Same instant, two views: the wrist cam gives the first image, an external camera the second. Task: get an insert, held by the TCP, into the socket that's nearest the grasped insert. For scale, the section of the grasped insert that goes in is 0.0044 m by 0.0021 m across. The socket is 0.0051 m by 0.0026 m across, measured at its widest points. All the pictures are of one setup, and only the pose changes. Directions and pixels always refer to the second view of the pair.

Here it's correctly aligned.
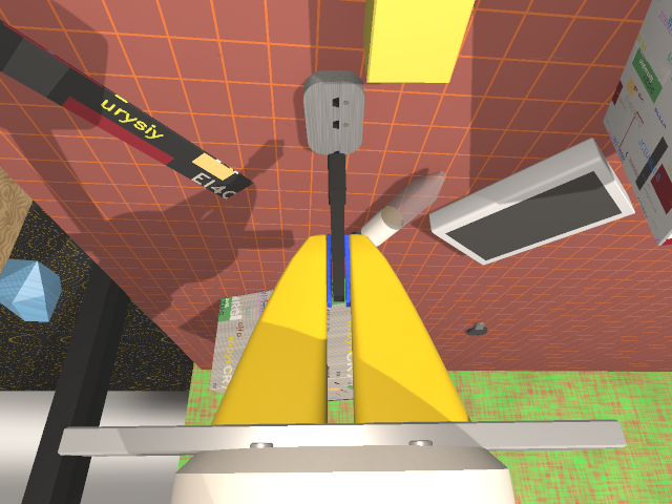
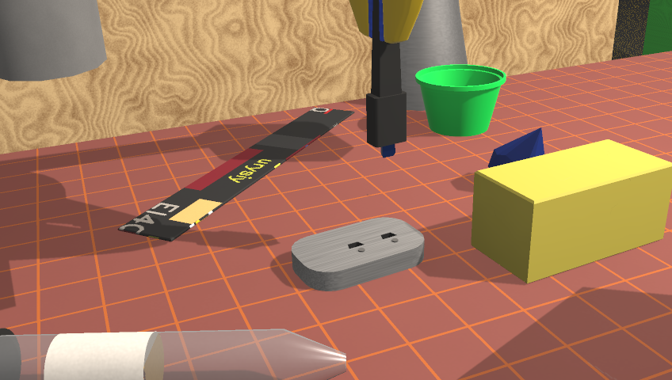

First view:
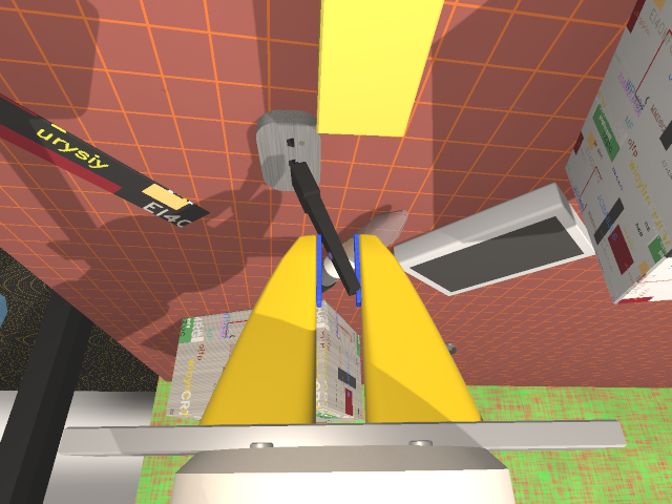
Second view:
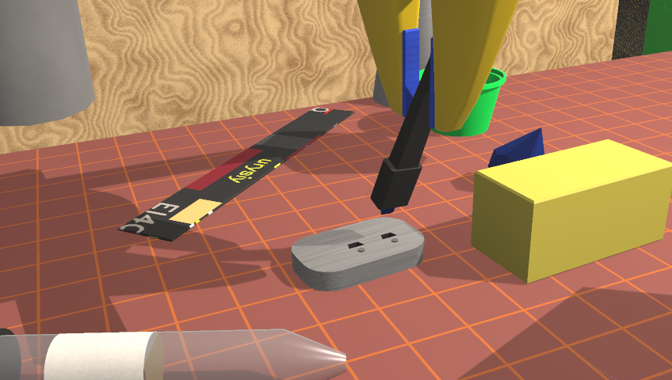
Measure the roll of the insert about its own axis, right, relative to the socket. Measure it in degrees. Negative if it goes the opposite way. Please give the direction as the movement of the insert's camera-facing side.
0.6
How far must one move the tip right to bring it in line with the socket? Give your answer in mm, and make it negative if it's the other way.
0.8
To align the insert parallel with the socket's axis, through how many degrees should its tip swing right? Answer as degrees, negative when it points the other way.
16.3
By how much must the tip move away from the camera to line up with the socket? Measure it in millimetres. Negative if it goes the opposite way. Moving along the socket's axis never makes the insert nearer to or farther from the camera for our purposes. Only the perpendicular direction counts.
2.7
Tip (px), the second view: [384, 212]
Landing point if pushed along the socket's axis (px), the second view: [385, 239]
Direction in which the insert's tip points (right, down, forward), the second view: [-0.23, 0.76, 0.61]

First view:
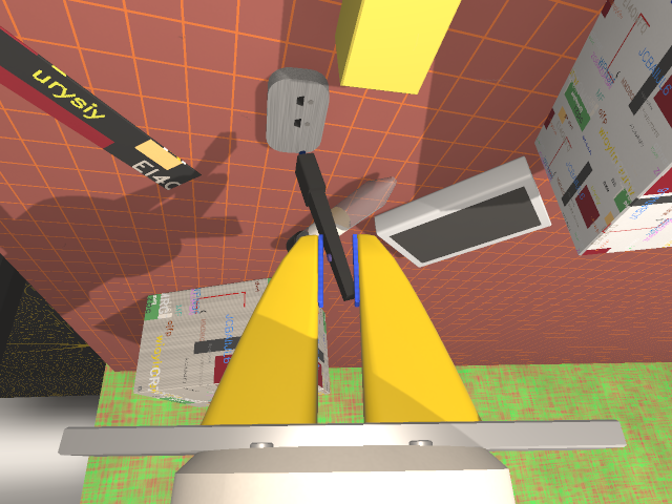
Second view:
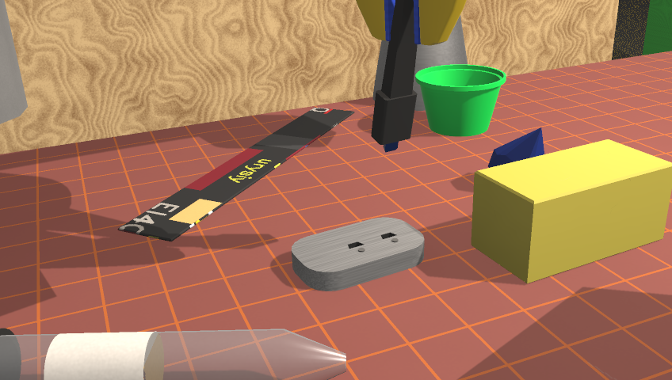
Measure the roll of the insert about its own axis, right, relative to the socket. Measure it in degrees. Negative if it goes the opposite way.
0.1
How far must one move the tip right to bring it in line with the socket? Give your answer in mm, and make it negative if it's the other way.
-0.6
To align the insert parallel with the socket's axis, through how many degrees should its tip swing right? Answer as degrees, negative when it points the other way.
6.7
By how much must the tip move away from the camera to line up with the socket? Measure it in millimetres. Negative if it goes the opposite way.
-1.2
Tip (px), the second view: [389, 149]
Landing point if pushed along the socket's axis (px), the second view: [389, 233]
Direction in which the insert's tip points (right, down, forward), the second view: [-0.07, 0.81, 0.59]

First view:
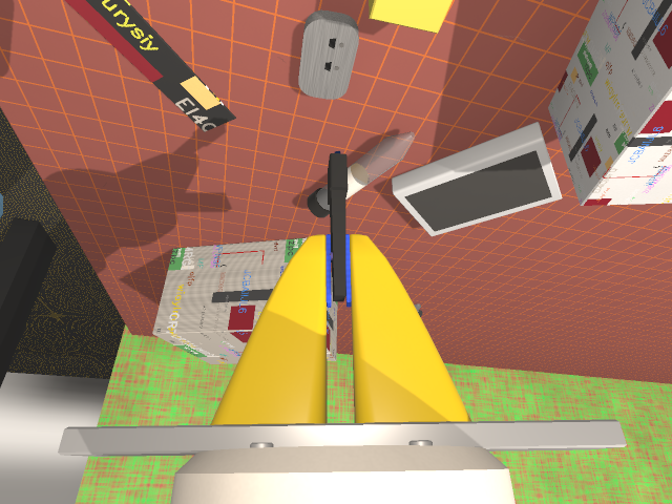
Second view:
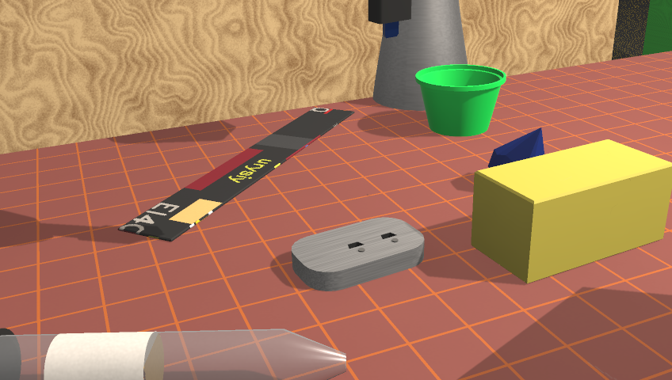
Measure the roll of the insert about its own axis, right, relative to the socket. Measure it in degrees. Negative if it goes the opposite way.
4.3
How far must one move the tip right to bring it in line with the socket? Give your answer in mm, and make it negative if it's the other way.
-1.0
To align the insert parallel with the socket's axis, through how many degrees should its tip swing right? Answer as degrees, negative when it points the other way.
0.8
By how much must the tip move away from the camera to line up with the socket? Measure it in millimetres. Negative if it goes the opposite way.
3.3
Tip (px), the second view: [389, 36]
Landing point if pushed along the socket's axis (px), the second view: [391, 240]
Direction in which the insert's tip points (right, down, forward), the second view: [0.03, 0.90, 0.43]
